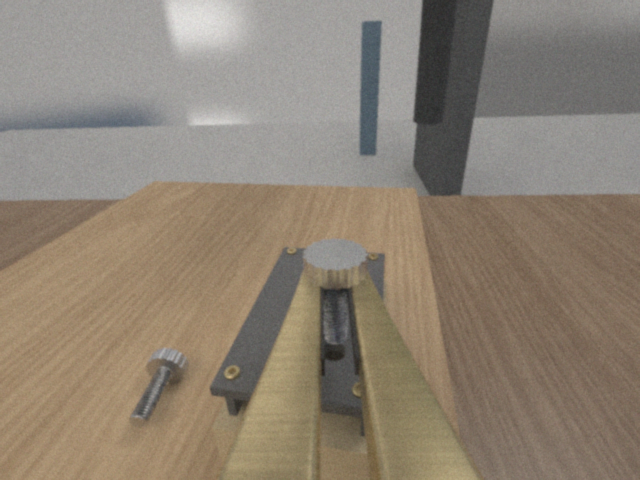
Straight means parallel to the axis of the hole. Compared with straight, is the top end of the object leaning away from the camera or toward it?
Away

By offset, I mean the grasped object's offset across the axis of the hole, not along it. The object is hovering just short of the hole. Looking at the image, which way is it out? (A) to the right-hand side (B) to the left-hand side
A

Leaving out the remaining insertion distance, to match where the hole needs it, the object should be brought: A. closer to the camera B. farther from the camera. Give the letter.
A

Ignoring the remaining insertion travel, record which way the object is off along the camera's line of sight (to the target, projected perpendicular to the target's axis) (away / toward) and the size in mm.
Away, 2.7 mm

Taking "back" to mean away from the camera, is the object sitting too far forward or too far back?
too far back
